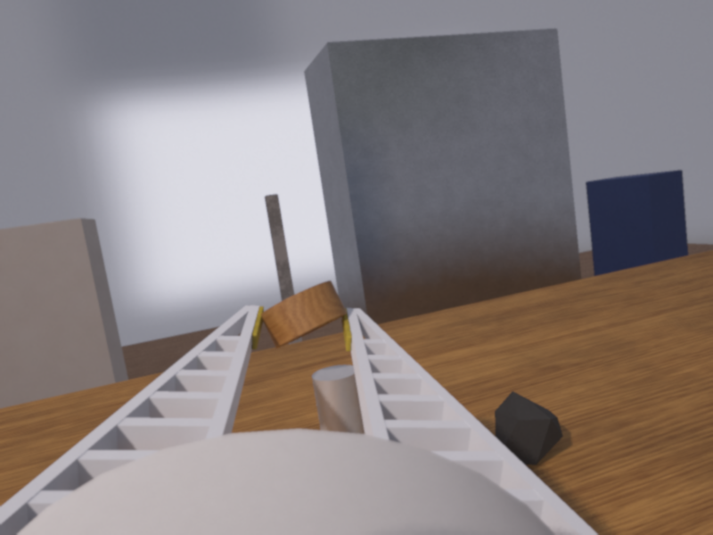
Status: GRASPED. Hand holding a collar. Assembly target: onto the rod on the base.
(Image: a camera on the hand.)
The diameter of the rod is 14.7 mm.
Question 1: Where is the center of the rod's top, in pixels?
(334, 372)
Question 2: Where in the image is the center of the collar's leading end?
(312, 331)
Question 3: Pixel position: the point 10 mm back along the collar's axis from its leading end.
(298, 302)
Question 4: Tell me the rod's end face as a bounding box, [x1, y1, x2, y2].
[311, 364, 357, 380]
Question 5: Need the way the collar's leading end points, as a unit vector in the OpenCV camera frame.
[0.45, 0.89, -0.09]
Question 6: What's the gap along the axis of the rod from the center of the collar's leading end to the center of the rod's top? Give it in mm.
15 mm
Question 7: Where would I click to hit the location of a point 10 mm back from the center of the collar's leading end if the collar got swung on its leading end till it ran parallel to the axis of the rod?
(307, 299)
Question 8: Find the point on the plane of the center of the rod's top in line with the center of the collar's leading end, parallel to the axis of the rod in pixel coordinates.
(319, 376)
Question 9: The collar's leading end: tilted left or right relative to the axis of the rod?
right
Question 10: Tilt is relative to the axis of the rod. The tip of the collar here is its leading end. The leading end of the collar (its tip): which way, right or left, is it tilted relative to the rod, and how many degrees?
Right, 17°
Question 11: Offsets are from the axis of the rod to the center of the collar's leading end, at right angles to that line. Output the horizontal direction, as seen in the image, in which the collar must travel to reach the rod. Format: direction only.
right
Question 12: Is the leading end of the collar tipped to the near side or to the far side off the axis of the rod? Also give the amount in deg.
near side, 14°
